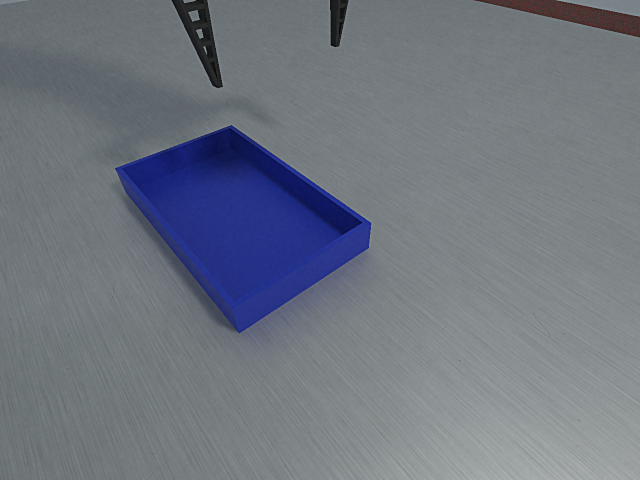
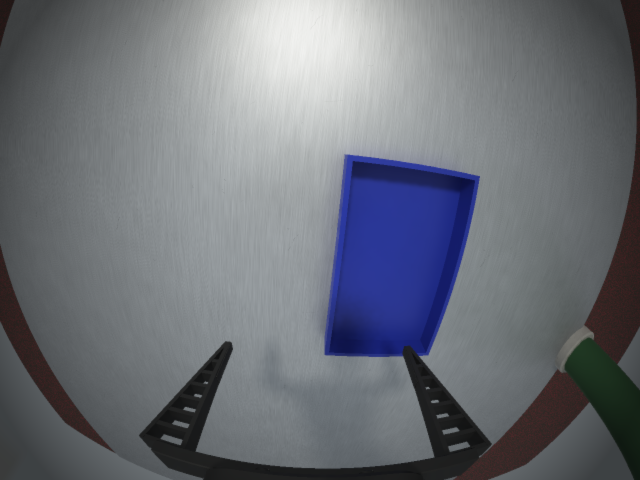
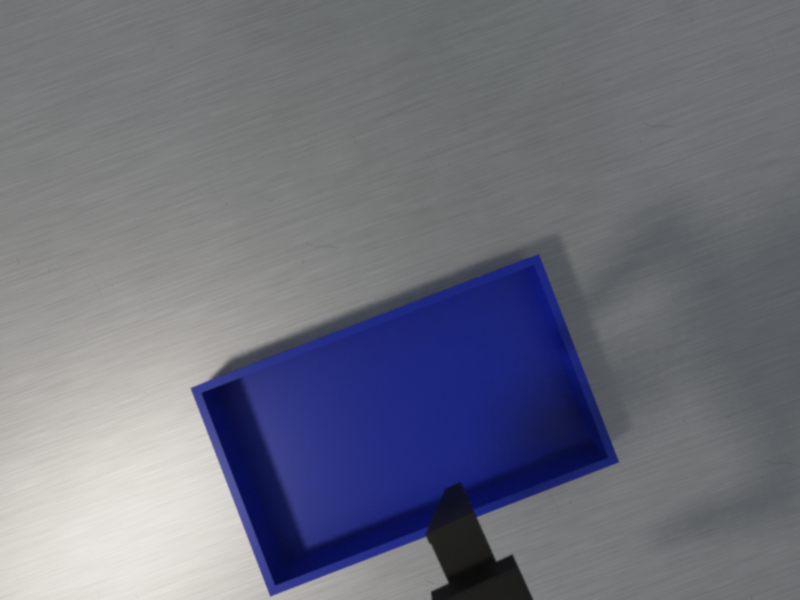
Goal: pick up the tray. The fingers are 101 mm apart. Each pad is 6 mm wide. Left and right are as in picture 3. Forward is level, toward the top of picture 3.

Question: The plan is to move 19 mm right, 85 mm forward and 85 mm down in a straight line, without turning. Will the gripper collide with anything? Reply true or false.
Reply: true
